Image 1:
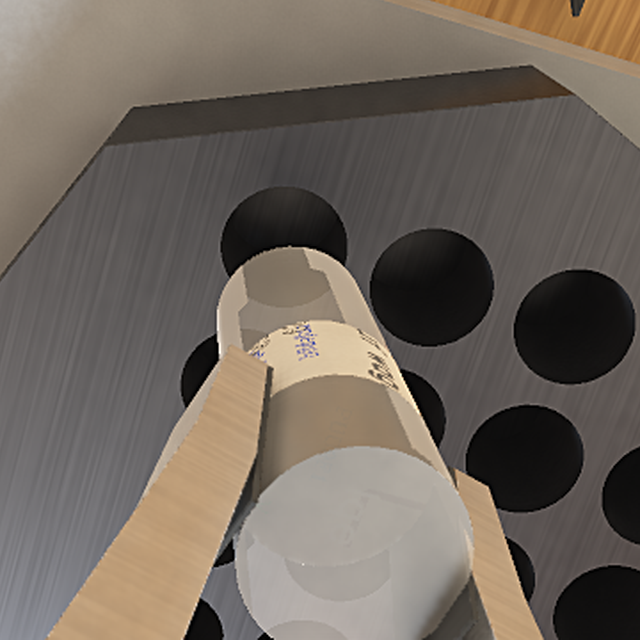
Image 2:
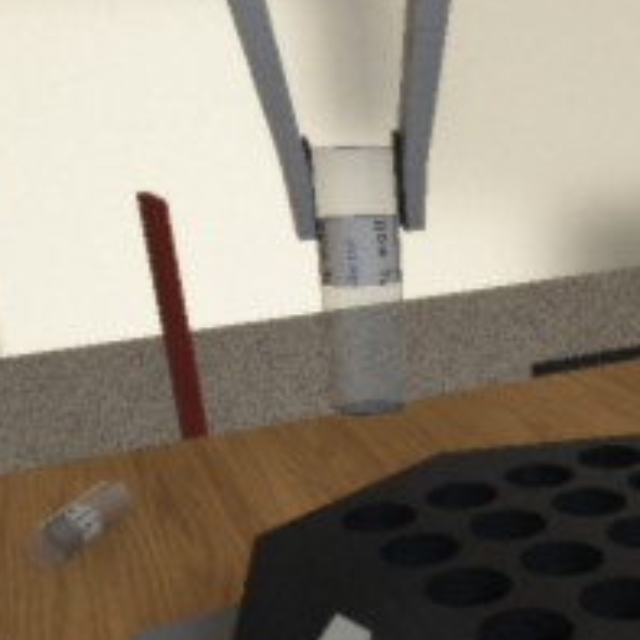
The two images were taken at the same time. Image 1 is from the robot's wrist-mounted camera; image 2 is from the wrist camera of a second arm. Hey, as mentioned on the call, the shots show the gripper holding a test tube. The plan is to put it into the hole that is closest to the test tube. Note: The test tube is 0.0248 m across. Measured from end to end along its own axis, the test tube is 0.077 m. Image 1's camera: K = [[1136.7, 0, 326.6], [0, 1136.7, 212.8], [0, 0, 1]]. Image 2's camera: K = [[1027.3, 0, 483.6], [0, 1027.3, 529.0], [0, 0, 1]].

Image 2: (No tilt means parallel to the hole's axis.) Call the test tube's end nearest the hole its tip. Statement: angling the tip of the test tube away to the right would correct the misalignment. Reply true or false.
true
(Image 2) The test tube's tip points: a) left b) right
a
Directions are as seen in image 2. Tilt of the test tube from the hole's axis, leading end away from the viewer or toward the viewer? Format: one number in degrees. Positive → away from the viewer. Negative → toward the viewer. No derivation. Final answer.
-4
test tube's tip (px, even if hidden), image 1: (290, 316)
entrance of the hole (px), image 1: (284, 247)
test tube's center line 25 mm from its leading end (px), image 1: (305, 371)
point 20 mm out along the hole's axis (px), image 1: (284, 280)
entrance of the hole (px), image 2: (378, 517)
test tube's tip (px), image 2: (369, 407)
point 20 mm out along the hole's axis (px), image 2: (372, 459)
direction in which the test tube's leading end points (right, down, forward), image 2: [0.03, 0.94, 0.33]
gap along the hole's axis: 37.4 mm
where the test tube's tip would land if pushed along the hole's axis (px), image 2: (381, 516)
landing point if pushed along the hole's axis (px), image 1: (288, 249)
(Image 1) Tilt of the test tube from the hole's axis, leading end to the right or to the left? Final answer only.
left
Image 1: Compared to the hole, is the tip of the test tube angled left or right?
Left.
